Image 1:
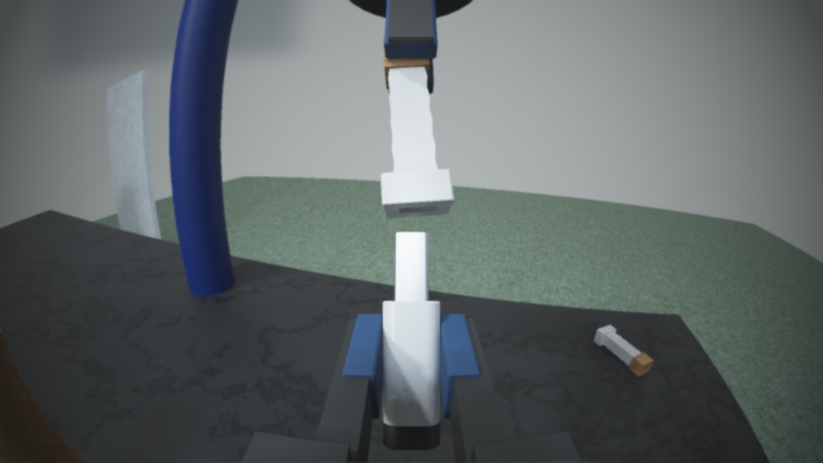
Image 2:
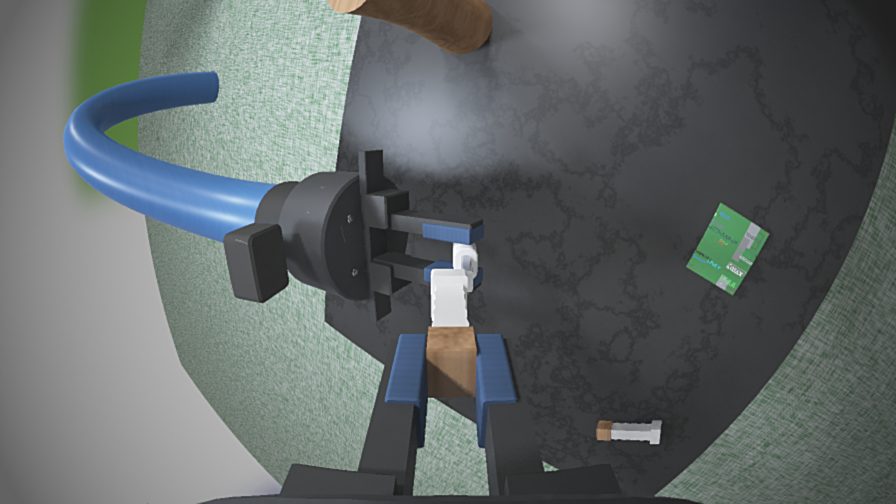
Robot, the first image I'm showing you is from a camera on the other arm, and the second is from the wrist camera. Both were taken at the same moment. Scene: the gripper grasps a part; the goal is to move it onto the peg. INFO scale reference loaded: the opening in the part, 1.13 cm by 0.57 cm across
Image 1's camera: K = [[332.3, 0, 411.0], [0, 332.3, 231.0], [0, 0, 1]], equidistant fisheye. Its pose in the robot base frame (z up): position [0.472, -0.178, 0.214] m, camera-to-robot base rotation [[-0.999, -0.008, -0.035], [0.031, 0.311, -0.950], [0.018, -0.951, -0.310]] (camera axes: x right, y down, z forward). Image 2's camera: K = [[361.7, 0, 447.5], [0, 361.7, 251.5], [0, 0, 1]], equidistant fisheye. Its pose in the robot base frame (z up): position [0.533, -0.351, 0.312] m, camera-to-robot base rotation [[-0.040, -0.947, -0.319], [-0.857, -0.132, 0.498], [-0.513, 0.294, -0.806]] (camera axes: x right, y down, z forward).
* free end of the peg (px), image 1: [411, 234]
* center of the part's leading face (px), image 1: [417, 209]
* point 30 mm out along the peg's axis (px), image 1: [411, 149]
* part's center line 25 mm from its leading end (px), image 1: [412, 136]
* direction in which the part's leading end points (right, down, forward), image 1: [0.07, 0.97, -0.23]
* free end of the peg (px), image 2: [467, 281]
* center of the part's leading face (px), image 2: [448, 291]
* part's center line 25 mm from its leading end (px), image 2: [449, 314]
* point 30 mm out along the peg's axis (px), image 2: [470, 313]
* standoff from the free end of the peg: 5.8 mm
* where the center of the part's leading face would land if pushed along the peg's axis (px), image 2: [449, 285]
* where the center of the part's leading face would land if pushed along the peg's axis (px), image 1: [418, 228]

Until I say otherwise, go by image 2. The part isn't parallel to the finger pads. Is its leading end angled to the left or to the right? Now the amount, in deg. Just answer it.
1° left

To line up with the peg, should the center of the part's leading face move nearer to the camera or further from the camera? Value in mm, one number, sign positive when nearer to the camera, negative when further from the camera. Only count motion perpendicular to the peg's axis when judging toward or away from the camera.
1.5

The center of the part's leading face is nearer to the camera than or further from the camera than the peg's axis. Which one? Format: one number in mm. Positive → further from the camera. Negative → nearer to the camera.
1.5

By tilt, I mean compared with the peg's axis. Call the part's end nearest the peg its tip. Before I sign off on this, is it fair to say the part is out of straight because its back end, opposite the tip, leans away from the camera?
No

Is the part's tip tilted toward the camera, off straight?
No.

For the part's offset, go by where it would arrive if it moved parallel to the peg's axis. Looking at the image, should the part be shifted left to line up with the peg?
No

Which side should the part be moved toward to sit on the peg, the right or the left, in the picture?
right
